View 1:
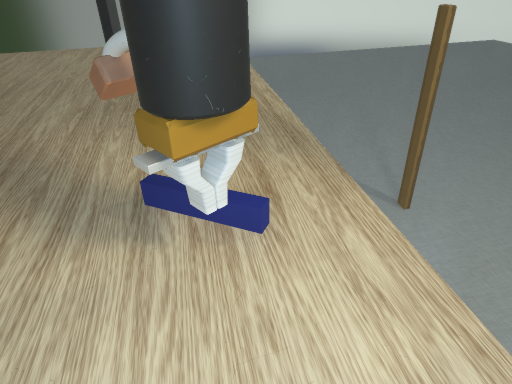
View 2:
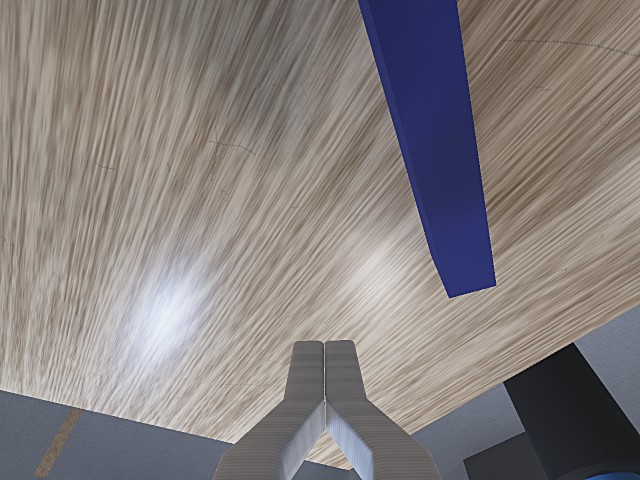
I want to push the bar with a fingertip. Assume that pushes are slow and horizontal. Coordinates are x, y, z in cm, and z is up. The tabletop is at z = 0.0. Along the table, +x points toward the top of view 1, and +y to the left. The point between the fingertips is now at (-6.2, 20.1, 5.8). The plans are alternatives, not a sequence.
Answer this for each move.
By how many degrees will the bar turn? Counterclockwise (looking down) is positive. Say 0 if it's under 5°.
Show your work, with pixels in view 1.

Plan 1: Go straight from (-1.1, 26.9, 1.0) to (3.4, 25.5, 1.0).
Center of mass: (202, 201)
Path: (147, 218) to (171, 192)
Looking along the push, its line passes 4.2 cm left of the center of mass.
Pushing on the left turns it clockwise.
Answer: -26

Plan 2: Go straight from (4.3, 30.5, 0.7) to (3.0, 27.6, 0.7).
Center of mass: (202, 201)
Path: (128, 191) to (151, 197)
Looking along the push, its line passes 0.4 cm right of the center of mass.
That leaves almost no lever to turn it.
Answer: 0
